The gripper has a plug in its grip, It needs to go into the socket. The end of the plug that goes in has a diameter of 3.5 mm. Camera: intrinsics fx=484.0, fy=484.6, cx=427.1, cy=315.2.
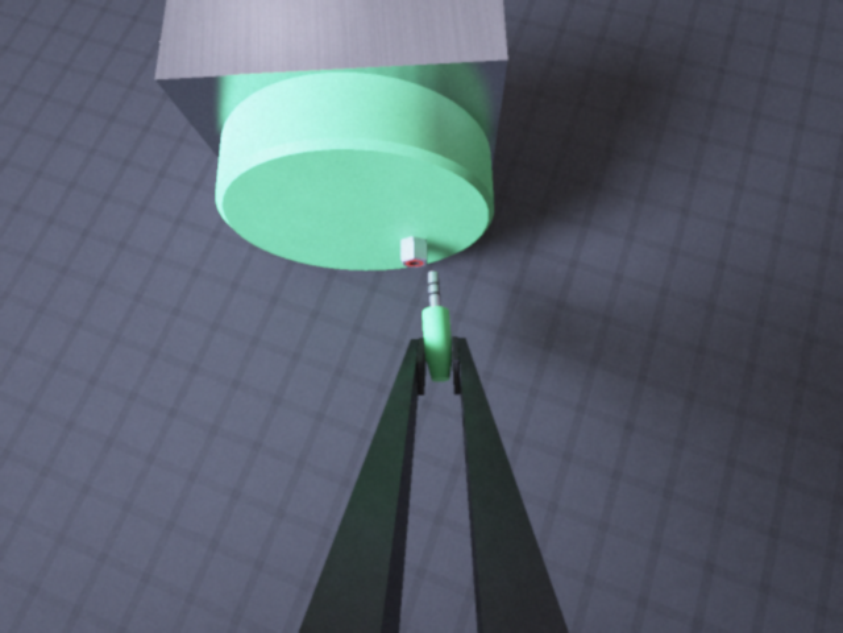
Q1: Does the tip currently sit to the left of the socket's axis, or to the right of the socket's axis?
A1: Right
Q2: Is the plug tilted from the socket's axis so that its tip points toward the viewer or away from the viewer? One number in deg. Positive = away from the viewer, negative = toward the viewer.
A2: 7
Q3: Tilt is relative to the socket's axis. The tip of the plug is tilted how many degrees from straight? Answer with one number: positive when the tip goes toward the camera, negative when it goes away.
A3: -7°
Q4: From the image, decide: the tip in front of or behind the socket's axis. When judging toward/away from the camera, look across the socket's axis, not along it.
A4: In front
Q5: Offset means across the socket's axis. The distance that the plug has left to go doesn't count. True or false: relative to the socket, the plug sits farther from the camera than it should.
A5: False
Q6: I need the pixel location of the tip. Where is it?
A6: (433, 272)
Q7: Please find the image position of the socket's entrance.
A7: (414, 263)
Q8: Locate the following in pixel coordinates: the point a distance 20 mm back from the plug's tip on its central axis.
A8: (437, 329)
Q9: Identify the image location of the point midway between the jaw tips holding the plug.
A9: (438, 352)
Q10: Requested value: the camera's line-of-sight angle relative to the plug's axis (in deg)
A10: 63
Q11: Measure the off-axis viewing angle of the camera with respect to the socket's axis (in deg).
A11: 69
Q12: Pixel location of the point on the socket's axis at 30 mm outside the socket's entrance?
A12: (416, 351)
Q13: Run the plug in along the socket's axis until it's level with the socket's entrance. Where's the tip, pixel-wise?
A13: (432, 259)
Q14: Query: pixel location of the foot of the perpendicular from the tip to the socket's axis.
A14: (414, 275)
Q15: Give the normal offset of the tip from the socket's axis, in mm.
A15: 6.7
